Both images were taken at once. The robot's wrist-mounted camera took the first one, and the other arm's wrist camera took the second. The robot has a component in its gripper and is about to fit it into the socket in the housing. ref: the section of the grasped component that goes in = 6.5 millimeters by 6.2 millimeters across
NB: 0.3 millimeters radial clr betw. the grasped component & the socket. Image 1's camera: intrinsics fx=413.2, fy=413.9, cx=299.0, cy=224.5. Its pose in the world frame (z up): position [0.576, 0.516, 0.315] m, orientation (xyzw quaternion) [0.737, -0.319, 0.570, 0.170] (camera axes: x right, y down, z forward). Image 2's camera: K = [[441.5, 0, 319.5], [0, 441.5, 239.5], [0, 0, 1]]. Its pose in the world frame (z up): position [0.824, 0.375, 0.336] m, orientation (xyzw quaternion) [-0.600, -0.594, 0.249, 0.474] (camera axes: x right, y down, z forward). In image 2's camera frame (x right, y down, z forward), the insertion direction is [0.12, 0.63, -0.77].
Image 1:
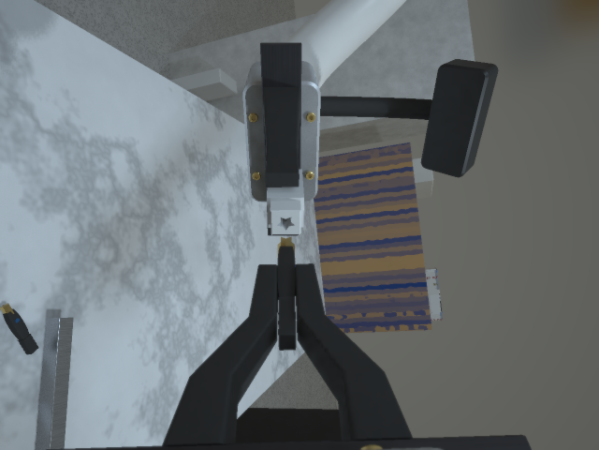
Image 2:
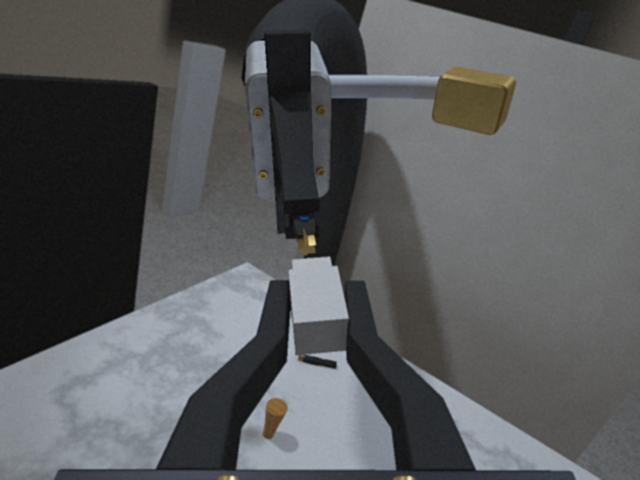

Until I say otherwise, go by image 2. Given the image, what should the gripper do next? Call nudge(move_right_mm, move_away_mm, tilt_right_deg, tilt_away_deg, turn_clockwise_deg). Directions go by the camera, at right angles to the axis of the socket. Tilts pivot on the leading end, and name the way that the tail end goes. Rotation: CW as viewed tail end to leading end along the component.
nudge(0.0, 0.0, 0, 0, 0)
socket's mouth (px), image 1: (285, 223)
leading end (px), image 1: (286, 242)
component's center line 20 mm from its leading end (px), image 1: (286, 280)
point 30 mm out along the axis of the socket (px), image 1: (286, 277)
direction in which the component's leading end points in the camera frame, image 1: [-0.03, -0.63, 0.77]
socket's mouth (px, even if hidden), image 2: (311, 270)
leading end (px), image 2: (307, 249)
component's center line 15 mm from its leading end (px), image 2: (304, 224)
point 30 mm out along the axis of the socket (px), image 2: (303, 218)
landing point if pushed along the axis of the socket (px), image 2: (311, 270)
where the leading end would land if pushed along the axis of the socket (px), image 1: (285, 223)
